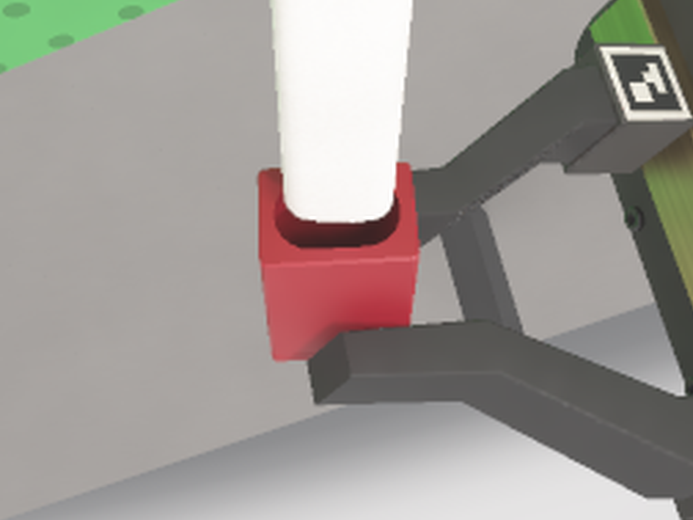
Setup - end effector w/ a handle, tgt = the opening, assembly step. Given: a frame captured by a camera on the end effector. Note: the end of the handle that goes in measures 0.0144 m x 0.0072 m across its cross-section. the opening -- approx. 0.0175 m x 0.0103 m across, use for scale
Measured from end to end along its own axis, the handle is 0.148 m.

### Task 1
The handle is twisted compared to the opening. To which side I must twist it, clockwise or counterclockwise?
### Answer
Counterclockwise
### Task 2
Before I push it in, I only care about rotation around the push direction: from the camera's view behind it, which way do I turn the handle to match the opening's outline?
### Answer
Counterclockwise
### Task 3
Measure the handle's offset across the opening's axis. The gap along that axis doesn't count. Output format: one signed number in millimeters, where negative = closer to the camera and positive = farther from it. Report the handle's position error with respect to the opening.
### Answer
-1
